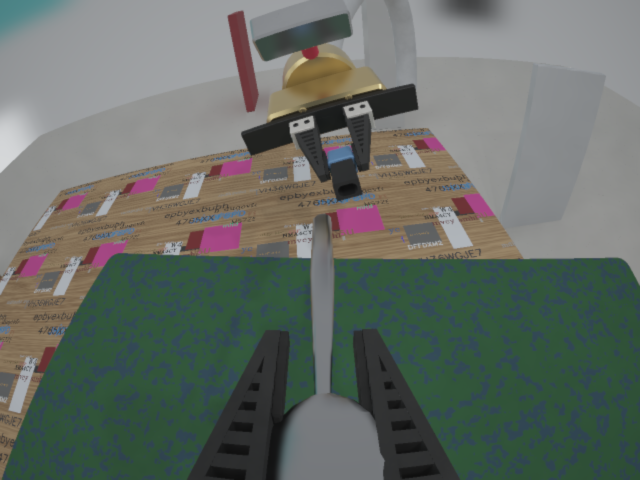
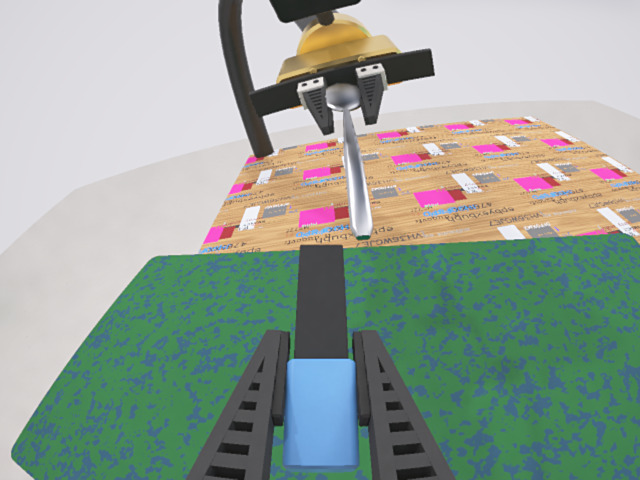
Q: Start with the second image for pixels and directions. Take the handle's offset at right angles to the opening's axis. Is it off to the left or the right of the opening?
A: right

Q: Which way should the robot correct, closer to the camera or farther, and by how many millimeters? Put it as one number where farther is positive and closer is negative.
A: -5.9 mm

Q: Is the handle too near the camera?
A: No

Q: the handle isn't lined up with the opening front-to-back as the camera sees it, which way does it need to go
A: forward, toward the camera
